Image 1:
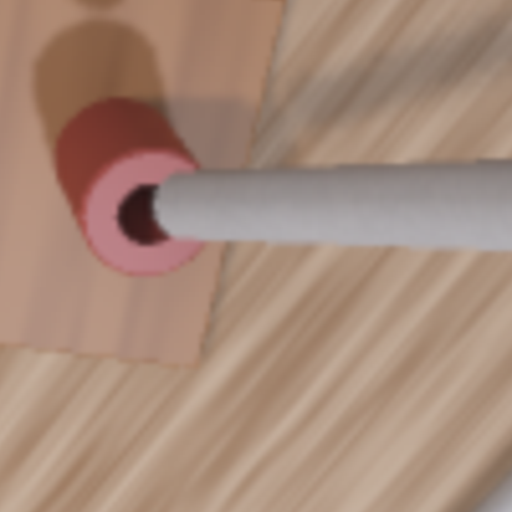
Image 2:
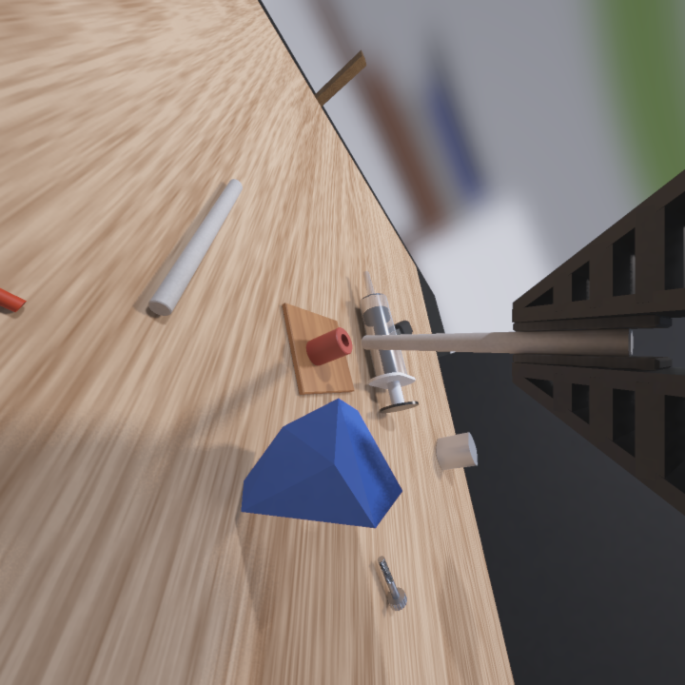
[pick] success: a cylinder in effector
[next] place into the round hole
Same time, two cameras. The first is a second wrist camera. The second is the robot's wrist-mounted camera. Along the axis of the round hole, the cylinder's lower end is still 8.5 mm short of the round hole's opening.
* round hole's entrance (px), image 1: (149, 214)
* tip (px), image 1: (181, 204)
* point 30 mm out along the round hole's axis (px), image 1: (243, 373)
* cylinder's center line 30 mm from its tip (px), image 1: (469, 204)
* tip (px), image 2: (365, 342)
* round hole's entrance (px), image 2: (345, 340)
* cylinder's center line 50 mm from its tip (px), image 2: (507, 342)
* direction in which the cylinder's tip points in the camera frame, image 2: [-0.65, 0.00, 0.76]
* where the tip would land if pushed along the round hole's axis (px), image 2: (347, 349)
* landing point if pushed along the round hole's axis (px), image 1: (158, 169)

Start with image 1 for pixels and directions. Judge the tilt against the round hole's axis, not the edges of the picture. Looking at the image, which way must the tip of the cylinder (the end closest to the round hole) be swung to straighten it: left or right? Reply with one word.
right

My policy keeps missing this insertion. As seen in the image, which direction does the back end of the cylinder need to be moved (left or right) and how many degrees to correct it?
Left, 21 degrees

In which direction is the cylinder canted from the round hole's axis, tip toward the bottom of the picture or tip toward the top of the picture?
down

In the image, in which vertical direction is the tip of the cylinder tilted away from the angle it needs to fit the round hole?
Down

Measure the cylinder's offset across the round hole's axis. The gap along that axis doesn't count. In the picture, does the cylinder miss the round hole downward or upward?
It misses upward in the picture.

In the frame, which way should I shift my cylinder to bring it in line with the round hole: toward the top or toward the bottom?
bottom

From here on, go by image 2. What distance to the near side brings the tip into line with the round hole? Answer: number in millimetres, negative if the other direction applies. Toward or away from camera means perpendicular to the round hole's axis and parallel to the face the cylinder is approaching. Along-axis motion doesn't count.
-1.1
